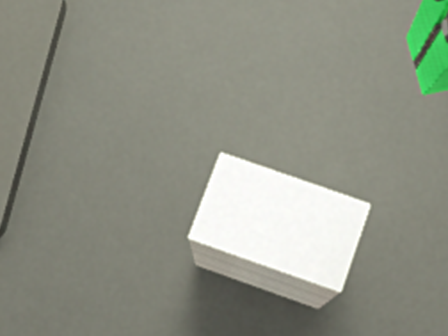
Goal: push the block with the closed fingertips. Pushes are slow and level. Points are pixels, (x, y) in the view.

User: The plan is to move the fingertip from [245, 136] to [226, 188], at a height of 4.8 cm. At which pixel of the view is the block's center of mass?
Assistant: [273, 237]

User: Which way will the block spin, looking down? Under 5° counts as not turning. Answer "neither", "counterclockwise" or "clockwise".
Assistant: counterclockwise
